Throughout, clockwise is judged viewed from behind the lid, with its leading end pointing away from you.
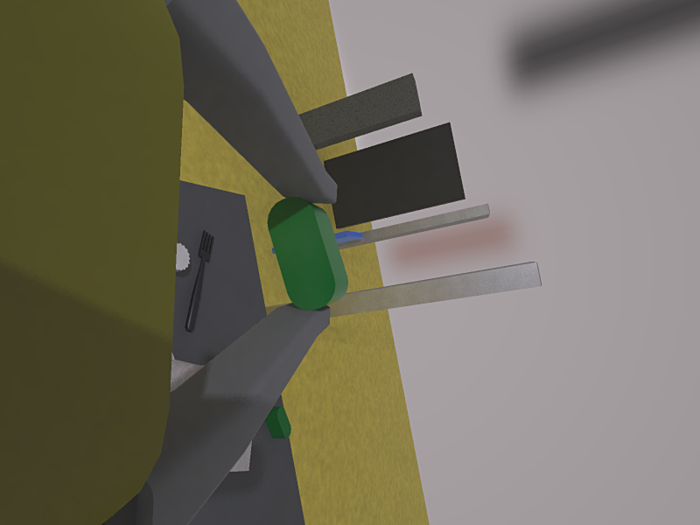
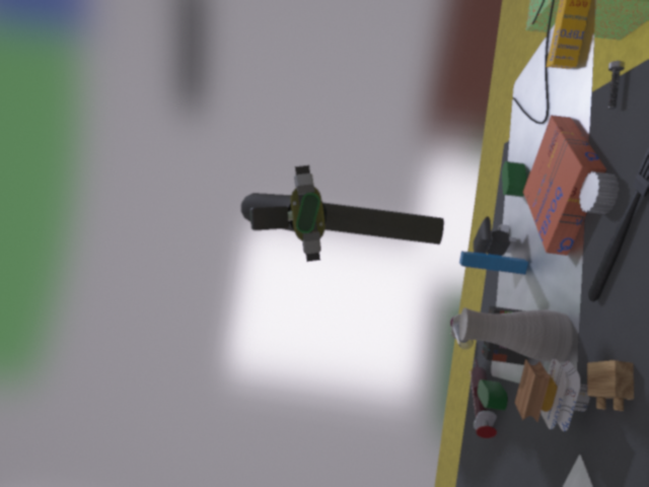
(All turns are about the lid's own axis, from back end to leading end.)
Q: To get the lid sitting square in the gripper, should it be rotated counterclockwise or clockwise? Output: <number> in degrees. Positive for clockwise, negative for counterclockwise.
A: 21.2
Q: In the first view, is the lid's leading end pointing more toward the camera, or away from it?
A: Away
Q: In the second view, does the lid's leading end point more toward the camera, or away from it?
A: Toward
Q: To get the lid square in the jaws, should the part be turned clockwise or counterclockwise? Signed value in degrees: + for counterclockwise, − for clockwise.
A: -21.2
